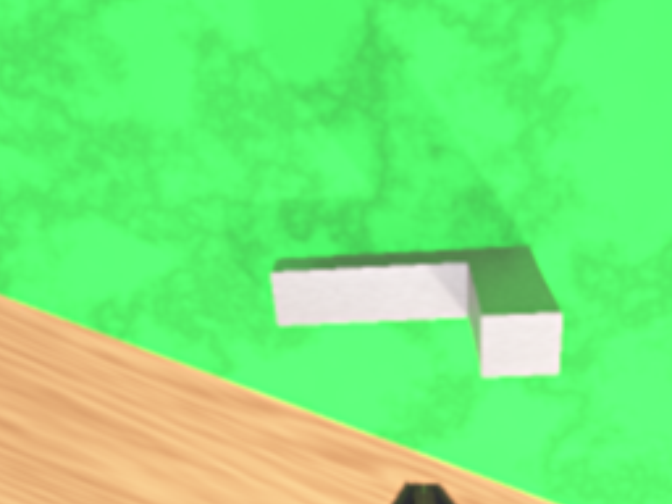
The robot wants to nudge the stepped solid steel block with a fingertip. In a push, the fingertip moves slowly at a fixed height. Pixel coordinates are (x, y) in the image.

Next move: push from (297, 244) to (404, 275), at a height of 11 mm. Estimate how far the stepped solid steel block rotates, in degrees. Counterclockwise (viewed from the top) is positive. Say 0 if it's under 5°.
19
